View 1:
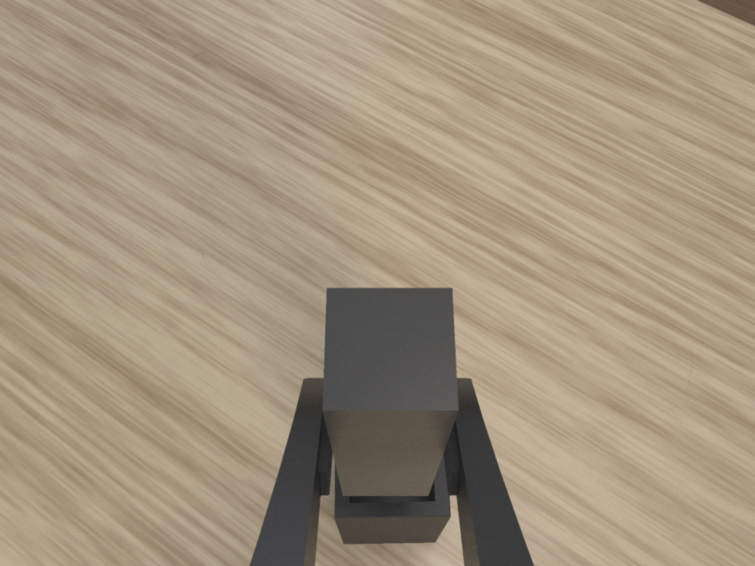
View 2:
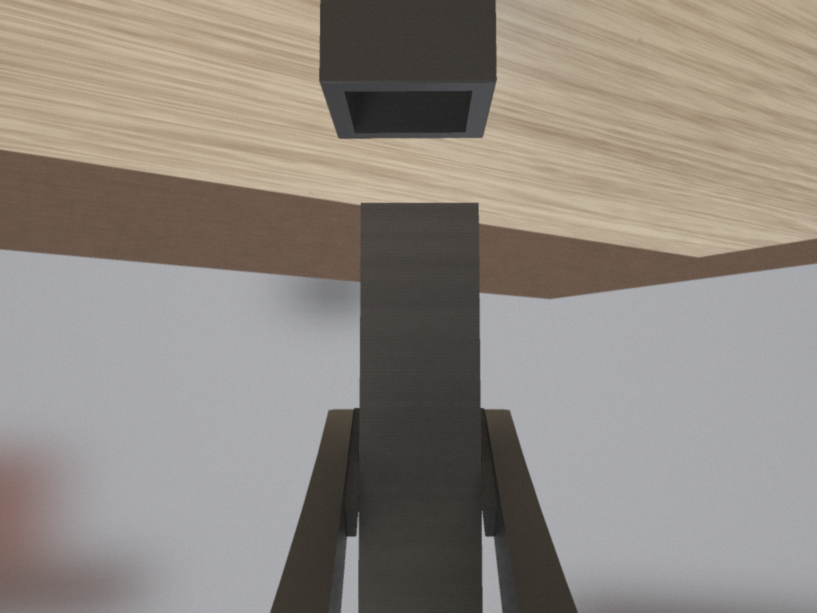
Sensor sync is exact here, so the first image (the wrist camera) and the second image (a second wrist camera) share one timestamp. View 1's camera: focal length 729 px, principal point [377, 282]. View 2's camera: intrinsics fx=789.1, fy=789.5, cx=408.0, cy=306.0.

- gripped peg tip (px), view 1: [385, 453]
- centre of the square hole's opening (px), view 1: [391, 459]
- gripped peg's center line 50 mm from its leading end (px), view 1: [387, 401]
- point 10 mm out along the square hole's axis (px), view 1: [391, 451]
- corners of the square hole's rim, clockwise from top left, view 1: [349, 418], [431, 417], [435, 501], [349, 502]
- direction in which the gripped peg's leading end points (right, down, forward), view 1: [0.00, 0.44, 0.90]
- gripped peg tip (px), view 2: [419, 215]
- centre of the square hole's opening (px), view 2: [409, 113]
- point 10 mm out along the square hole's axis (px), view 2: [409, 157]
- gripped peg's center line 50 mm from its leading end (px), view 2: [419, 453]
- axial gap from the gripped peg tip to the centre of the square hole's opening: 23.8 mm
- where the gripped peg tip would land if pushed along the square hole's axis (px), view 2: [418, 107]
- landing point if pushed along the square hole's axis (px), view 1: [384, 470]
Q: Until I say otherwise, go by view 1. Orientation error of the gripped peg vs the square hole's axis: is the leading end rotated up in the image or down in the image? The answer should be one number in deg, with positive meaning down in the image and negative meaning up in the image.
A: 0
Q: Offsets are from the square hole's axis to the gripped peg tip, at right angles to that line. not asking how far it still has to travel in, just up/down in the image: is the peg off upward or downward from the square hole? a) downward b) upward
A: a
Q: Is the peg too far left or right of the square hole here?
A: left
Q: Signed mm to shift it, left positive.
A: -2.1 mm
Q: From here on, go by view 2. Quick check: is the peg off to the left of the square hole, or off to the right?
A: It's off to the right.
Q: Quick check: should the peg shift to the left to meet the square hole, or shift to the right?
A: It should shift to the left.
